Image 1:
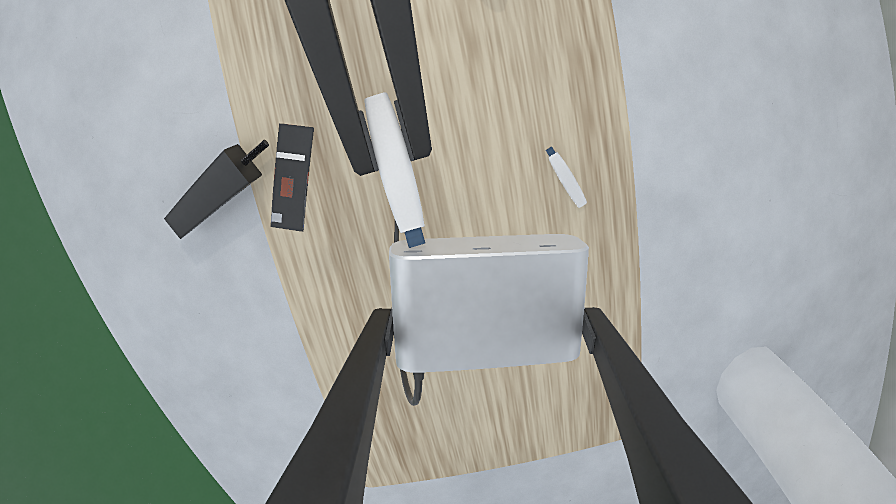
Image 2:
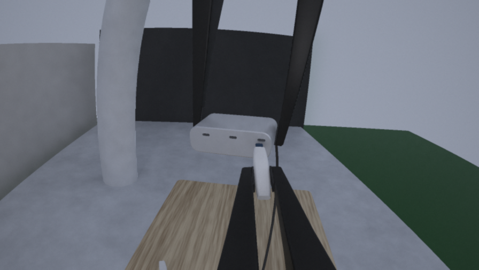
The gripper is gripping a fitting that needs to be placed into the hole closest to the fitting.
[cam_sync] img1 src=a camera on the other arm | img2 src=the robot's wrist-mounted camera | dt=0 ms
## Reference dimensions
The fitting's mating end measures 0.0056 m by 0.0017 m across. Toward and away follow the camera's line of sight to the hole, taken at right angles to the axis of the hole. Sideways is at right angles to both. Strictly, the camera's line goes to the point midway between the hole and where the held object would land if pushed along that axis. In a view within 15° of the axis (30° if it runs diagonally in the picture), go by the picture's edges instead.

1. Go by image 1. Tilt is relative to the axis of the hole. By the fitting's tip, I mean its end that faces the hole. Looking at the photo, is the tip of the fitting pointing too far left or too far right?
It's pointing too far right.
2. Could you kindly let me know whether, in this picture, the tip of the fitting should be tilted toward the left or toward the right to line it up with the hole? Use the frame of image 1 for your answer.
The tip should be tilted toward the left.
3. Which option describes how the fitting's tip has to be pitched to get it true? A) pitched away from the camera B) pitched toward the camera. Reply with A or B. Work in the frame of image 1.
A
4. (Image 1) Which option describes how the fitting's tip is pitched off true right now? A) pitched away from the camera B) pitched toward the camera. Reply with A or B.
B
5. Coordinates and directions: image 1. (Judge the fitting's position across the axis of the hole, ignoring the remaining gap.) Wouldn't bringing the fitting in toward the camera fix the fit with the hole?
Yes
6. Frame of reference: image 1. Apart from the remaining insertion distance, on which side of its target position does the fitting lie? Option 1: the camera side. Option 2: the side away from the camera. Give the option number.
2
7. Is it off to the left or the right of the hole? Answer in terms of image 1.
right
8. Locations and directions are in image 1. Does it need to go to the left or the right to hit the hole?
left
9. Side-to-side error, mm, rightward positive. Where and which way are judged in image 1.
1 mm
